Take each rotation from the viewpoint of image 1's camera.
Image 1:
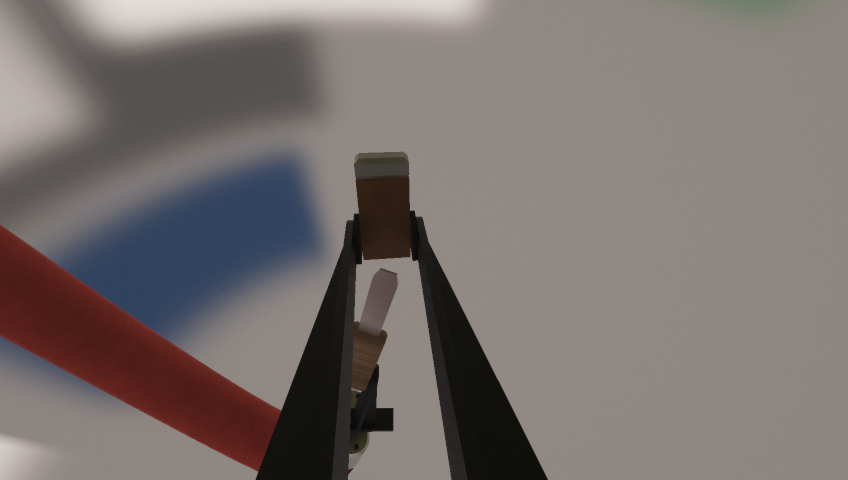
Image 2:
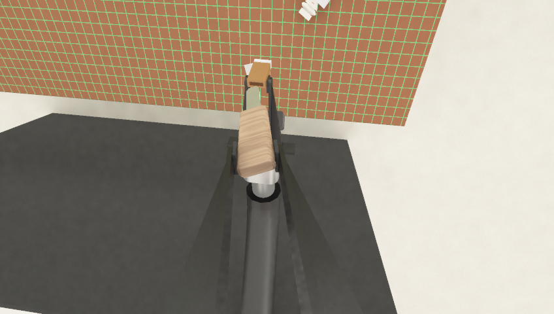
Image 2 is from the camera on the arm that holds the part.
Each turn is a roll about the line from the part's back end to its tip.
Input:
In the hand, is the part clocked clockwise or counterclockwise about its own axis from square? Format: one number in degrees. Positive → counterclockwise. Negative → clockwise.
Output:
-17.1
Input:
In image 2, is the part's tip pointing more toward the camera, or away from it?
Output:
Away
